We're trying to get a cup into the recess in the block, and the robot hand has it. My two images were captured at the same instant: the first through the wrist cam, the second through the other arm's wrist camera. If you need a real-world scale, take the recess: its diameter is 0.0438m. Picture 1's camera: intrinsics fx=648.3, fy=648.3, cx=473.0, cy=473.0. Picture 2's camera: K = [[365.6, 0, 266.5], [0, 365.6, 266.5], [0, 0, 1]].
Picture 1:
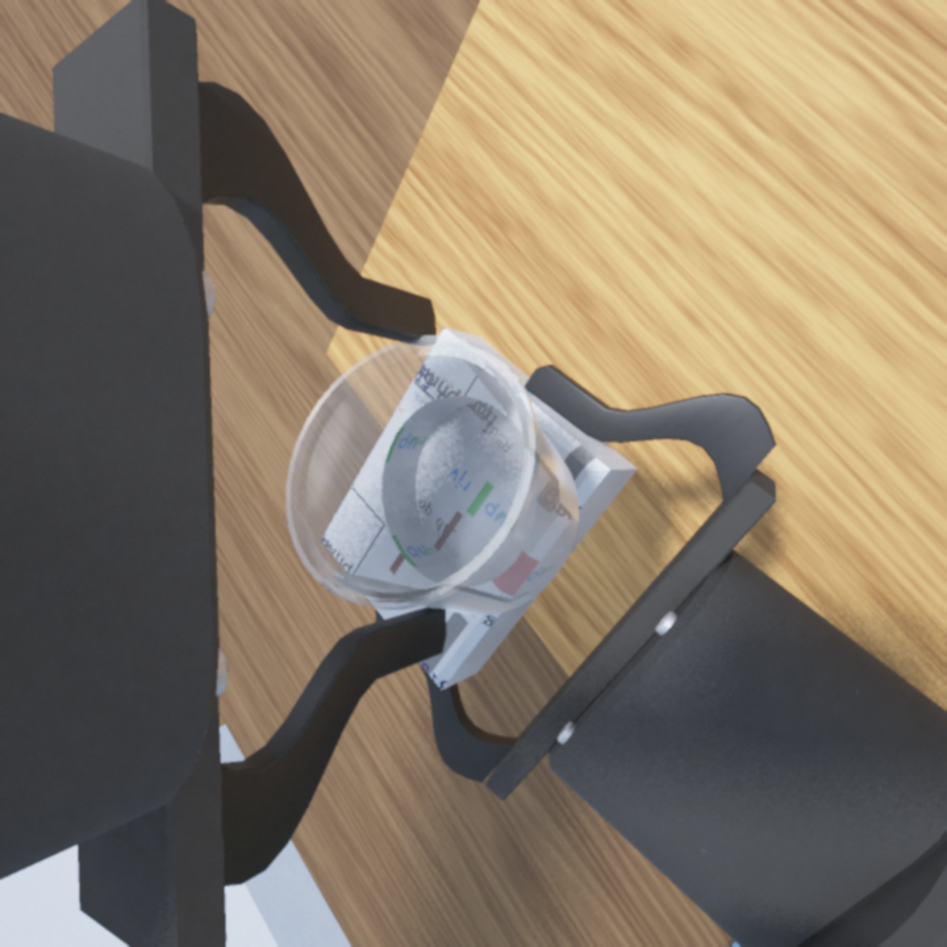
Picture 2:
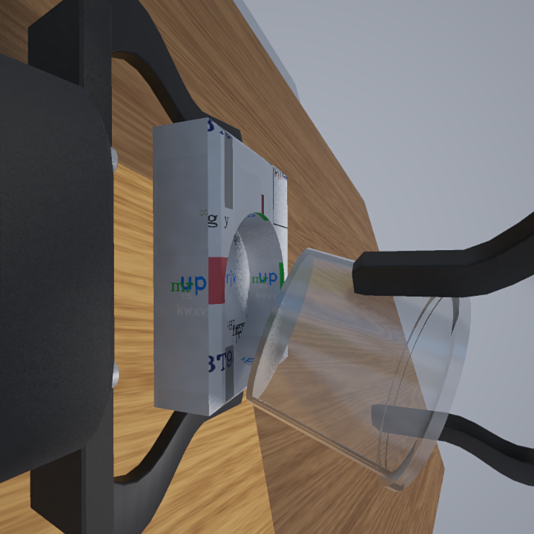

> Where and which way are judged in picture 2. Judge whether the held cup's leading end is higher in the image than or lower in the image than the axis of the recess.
Lower
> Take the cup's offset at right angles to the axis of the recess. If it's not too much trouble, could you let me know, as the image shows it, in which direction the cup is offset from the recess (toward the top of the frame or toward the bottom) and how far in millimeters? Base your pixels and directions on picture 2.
Toward the bottom of the frame, 9.0 mm
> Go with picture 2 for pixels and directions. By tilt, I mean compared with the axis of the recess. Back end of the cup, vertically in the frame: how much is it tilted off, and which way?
19°, down
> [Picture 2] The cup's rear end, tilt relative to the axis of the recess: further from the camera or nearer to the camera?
Further
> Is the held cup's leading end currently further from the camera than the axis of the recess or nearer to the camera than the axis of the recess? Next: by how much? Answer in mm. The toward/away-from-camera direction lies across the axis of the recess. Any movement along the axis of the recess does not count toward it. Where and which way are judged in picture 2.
14.8 mm nearer
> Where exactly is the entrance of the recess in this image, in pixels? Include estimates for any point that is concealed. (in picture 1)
[453, 492]
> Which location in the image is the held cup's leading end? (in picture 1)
[485, 517]
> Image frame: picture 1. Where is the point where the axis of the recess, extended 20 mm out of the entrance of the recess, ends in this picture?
[394, 496]
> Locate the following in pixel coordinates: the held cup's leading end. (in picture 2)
[281, 323]
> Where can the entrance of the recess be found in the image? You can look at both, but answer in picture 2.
[260, 288]
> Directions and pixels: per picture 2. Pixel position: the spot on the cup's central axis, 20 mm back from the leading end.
[364, 357]
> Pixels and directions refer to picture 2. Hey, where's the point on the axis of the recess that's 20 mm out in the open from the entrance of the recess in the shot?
[329, 289]
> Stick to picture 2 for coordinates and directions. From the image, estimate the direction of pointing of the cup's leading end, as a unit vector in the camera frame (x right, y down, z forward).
[-0.91, -0.34, 0.24]
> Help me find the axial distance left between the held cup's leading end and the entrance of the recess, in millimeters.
11.9
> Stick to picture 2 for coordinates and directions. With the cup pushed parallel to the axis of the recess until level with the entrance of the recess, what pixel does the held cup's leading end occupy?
[236, 321]
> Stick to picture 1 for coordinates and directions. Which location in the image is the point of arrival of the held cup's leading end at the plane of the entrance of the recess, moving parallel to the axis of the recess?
[516, 513]
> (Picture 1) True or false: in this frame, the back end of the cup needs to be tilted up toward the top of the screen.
False
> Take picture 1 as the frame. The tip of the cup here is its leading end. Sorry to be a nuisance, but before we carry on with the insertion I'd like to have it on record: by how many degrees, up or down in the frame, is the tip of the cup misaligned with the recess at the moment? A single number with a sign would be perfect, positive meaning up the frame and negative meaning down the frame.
-19°
